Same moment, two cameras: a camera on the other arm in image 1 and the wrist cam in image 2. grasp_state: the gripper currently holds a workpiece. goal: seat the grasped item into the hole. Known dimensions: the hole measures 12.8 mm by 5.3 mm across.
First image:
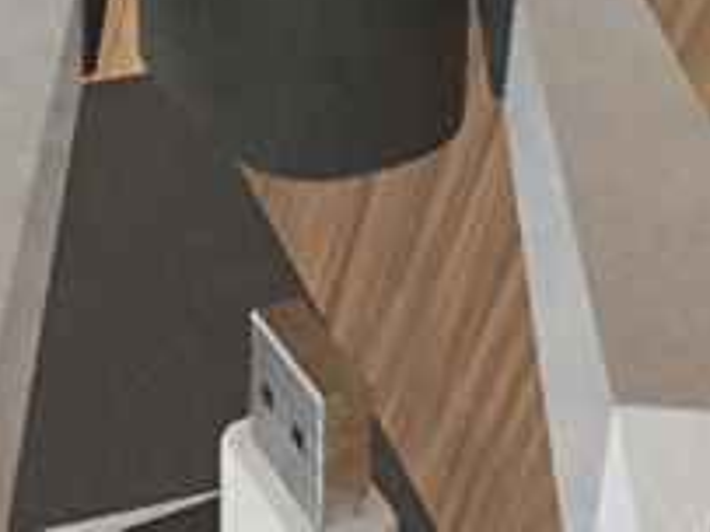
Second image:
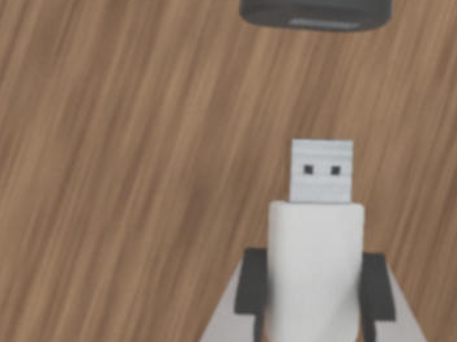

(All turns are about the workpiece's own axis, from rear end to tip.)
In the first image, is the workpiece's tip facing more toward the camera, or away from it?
toward
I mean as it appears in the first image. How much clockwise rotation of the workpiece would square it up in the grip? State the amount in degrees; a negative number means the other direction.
17
